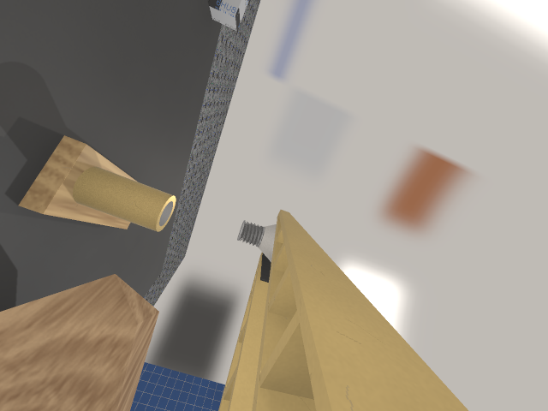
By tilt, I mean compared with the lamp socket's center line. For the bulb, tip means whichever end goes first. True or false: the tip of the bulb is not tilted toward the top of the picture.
True

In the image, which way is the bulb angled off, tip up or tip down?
Tip down

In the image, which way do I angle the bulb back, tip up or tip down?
Tip up

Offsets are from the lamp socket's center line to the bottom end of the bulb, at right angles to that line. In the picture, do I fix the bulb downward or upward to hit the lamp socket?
Fix it downward in the picture.

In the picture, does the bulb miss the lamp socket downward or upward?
It misses upward in the picture.

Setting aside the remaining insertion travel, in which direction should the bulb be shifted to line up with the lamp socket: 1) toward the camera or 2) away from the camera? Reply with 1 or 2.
1

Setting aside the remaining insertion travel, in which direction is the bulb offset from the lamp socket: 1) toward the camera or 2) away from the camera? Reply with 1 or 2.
2
